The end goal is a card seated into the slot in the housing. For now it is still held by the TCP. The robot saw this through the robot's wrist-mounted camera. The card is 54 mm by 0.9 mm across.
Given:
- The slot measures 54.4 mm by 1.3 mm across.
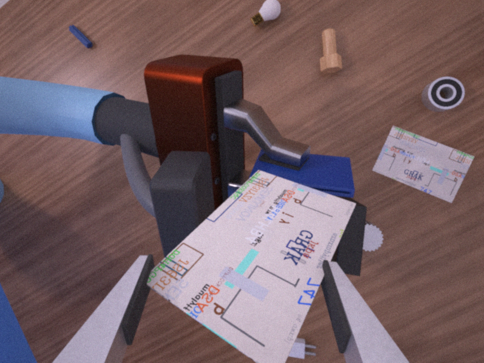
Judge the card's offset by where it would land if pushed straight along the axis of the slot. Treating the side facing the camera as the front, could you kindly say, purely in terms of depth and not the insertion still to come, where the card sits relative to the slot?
In front of it

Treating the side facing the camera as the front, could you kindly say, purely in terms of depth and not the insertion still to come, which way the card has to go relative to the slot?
Toward the back

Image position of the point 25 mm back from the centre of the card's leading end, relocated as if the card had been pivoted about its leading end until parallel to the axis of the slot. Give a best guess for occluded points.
[299, 216]

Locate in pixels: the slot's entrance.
[299, 187]

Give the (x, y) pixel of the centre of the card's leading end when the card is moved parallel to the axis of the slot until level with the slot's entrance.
[304, 177]

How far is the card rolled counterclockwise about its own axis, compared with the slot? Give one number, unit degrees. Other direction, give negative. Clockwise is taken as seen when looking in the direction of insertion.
-2.7

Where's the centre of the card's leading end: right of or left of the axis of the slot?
Right

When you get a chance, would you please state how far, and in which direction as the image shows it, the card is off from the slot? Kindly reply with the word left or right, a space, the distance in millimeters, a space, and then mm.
right 2 mm

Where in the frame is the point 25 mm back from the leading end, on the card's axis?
[283, 212]

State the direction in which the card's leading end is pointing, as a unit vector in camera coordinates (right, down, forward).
[0.54, -0.43, 0.72]

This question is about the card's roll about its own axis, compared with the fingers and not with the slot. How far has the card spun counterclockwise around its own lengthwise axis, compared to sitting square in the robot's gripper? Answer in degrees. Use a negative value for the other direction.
0.9

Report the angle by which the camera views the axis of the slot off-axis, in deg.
34.1

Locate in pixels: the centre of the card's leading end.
[303, 185]
